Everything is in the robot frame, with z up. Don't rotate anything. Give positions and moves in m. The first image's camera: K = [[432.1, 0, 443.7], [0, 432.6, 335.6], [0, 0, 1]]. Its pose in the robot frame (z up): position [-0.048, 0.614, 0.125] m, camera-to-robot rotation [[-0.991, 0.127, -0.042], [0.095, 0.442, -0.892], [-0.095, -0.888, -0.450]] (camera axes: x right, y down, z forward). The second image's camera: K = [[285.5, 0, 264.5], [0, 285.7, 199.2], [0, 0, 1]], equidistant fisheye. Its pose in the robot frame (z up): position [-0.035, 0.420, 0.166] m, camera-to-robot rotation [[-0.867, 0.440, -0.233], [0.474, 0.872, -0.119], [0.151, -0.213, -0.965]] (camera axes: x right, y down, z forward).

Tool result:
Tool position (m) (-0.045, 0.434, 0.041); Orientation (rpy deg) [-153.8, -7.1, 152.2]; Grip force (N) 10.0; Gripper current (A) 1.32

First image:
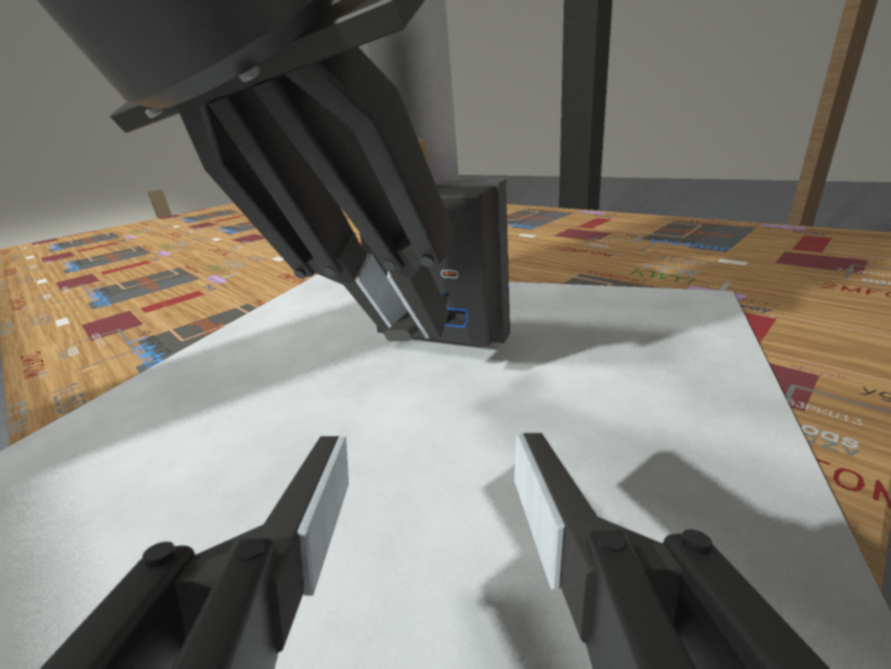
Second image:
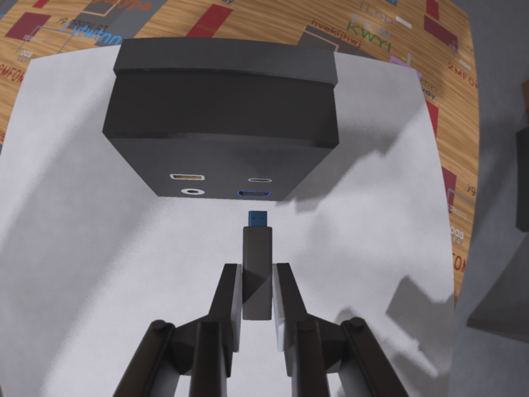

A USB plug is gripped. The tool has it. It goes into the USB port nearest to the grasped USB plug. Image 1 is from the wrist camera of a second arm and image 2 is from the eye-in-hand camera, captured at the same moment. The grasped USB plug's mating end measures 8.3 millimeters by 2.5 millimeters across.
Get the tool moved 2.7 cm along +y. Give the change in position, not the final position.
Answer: (0.000, 0.027, 0.000)
